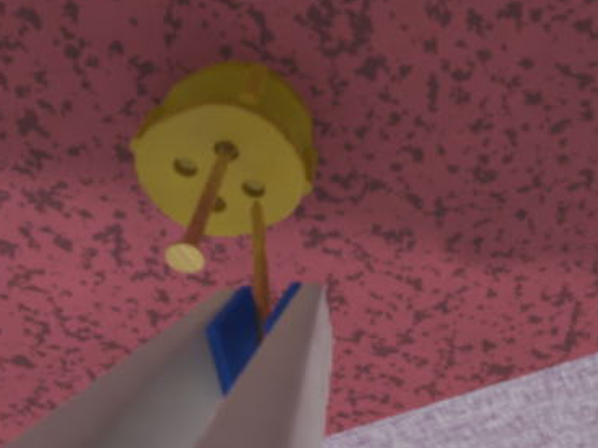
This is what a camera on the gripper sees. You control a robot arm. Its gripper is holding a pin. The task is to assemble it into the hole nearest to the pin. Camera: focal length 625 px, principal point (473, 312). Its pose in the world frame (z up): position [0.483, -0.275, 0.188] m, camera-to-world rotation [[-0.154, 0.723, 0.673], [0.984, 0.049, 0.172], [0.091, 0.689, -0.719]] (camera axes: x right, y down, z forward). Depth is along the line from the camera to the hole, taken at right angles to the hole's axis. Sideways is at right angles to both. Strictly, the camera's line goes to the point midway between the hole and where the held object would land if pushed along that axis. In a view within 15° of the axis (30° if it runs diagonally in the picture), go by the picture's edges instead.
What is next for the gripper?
Swing the pin's tail end 9.4 degrees to the left and 5.2 degrees further from the camera, pivoting on its tip. Shift the pin 2 mm to the left and 1 mm nearer to the camera. Then push it straight in.
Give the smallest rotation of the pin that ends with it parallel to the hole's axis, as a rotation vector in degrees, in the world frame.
[11, 2, 0]
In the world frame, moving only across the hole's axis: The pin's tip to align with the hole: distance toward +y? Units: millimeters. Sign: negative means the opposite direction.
-1
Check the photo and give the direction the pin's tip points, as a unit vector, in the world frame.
[0.04, -0.18, -0.98]
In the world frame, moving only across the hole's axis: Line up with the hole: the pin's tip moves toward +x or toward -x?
-x
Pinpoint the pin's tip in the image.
(256, 200)
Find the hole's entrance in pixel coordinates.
(253, 189)
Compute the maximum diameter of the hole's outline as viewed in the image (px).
23
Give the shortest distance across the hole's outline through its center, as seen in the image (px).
18
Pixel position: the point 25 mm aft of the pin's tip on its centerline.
(259, 252)
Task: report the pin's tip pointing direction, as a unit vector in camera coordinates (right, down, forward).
[-0.27, -0.66, 0.70]
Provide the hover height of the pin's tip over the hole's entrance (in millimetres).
3
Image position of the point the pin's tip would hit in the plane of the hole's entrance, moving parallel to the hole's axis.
(258, 195)
